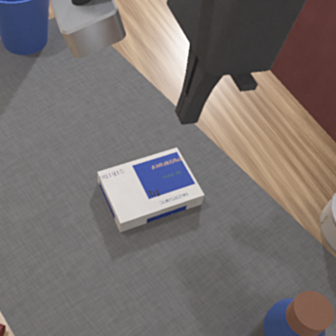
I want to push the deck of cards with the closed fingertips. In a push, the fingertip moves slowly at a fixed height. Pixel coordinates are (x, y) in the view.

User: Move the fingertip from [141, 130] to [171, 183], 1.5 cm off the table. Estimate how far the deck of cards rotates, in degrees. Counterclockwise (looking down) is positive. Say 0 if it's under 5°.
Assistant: -36

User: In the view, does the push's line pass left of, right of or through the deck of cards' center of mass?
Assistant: Right of it

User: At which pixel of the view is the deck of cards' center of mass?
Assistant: [149, 188]

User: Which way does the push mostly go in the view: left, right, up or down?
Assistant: down
